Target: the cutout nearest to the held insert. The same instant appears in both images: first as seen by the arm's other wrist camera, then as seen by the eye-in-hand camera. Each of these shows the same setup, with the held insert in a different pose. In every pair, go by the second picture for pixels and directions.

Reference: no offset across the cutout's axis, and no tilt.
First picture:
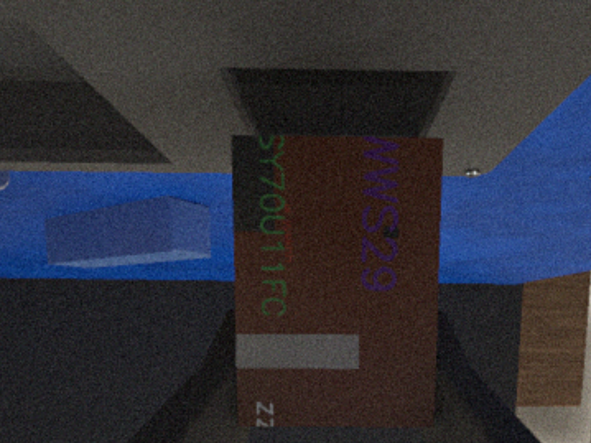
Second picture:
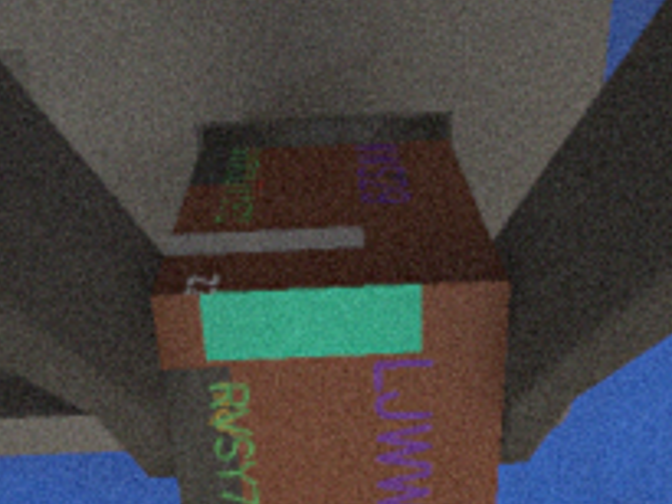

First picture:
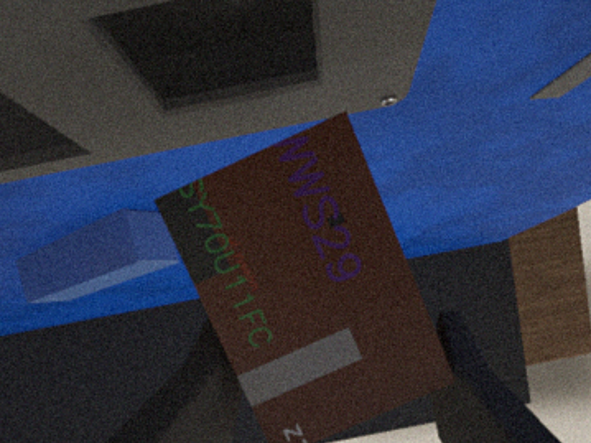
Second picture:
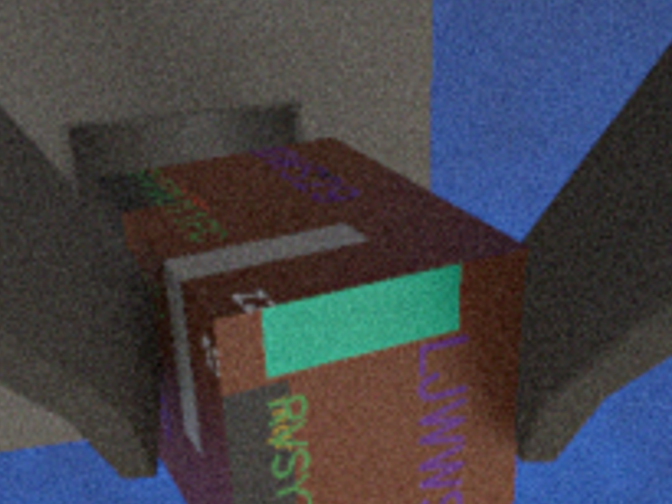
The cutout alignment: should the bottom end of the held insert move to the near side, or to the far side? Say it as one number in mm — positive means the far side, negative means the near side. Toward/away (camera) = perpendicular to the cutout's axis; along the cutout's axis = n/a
0
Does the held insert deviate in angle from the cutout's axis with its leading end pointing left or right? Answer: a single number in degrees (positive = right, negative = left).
-13
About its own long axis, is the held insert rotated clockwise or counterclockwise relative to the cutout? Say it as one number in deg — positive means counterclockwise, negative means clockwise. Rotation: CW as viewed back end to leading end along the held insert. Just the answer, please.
0
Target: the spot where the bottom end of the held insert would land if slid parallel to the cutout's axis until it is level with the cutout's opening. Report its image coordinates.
(211, 218)
